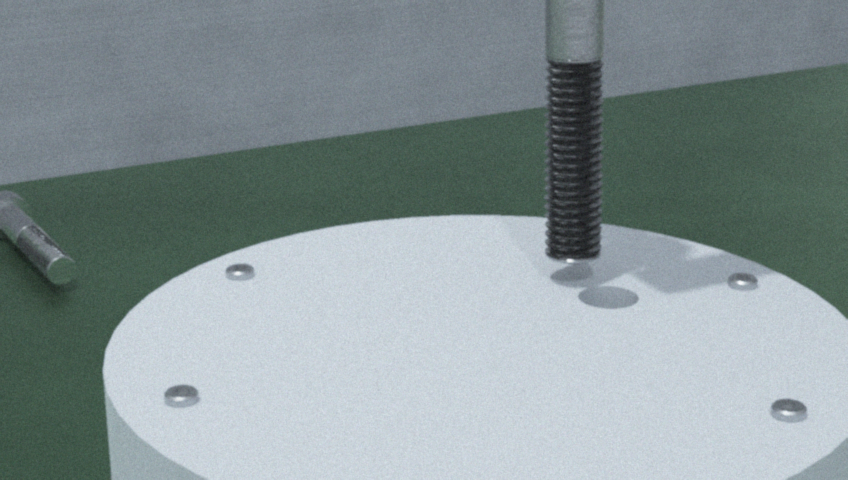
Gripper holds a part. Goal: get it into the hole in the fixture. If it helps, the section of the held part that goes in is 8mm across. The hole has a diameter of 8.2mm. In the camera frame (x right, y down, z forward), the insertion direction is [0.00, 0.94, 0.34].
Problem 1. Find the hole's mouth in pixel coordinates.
[608, 297]

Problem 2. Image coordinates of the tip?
[573, 255]

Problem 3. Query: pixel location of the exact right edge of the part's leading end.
[600, 255]

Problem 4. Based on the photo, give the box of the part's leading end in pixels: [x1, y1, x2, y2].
[545, 246, 600, 264]

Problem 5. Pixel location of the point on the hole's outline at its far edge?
[608, 286]

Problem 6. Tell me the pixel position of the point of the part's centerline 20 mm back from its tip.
[574, 114]

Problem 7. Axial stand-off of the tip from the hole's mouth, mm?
4 mm

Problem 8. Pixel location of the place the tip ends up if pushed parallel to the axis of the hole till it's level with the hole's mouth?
[572, 279]

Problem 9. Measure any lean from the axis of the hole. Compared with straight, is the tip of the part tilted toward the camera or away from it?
The tip is tilted 2° toward the camera.

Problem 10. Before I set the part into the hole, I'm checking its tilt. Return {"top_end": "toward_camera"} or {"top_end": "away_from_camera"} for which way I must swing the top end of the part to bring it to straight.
{"top_end": "toward_camera"}

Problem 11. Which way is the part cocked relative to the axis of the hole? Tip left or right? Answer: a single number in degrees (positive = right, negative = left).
1

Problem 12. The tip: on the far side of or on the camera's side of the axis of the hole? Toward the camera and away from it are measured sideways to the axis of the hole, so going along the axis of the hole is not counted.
Far side
